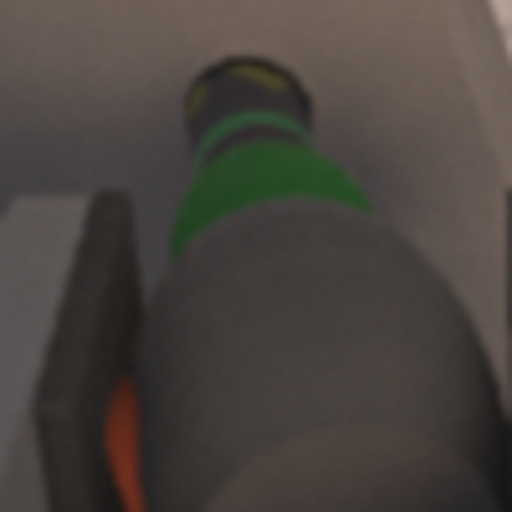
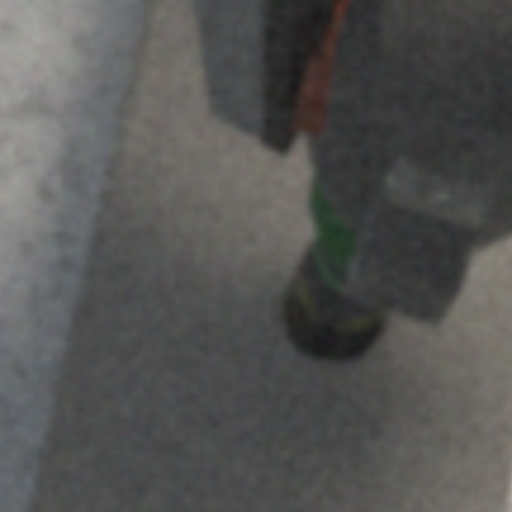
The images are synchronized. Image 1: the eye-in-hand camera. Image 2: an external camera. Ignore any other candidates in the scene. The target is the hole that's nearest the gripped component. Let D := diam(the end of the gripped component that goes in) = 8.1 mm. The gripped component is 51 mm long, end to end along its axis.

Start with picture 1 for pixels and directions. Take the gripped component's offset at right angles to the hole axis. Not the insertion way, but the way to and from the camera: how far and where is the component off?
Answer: 1.3 mm too close to the camera
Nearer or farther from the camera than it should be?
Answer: nearer
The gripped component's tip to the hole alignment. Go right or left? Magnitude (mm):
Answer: 0.3 mm right
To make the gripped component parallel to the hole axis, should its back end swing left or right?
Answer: Left
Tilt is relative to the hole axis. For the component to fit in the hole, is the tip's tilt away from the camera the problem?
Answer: Yes
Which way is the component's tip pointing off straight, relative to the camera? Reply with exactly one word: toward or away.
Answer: away
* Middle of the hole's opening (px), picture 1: (249, 114)
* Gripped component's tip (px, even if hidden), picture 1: (244, 116)
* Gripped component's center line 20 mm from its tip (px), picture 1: (278, 260)
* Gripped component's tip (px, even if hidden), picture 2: (343, 285)
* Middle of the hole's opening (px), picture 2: (334, 313)
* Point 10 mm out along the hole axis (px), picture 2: (338, 258)
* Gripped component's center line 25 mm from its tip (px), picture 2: (413, 166)
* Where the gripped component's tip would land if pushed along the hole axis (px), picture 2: (342, 300)
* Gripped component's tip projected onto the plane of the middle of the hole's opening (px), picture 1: (248, 97)
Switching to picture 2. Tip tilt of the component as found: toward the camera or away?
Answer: As found, the tip is tilted 4° away from the camera.
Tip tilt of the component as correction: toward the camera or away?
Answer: As correction, the tip should be tilted 4° toward the camera.
